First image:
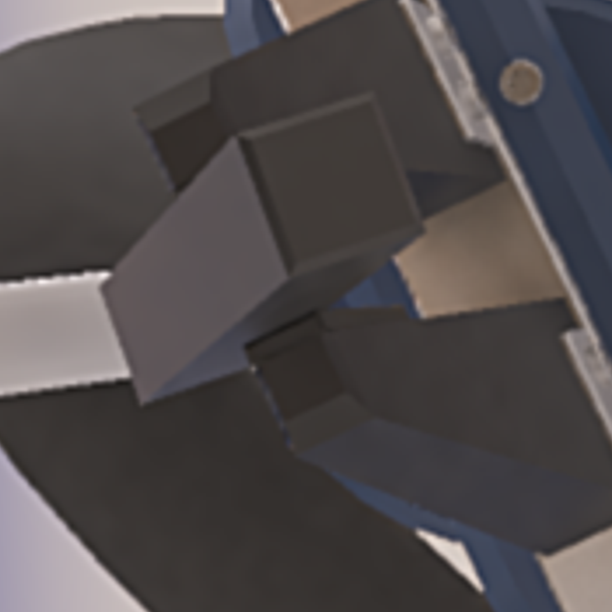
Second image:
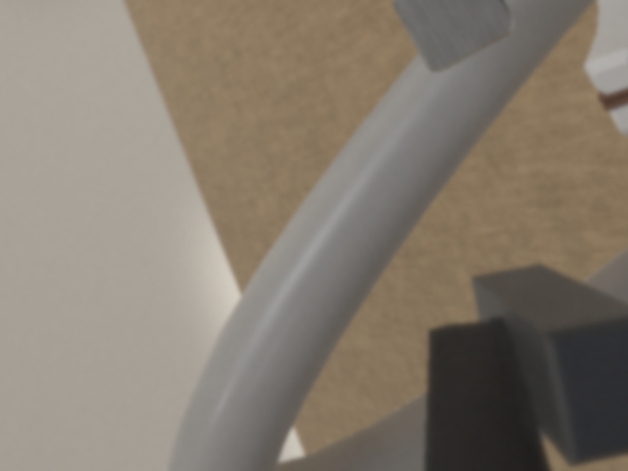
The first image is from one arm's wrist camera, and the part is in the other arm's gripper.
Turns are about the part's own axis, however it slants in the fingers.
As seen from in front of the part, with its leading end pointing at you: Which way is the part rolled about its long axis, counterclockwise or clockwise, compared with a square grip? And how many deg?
Clockwise, 4.9°
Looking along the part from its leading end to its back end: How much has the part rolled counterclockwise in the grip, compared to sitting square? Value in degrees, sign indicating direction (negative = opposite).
-4.9
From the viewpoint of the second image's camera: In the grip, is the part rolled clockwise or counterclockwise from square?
Counterclockwise
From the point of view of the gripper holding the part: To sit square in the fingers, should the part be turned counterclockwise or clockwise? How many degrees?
Clockwise, 4.9°
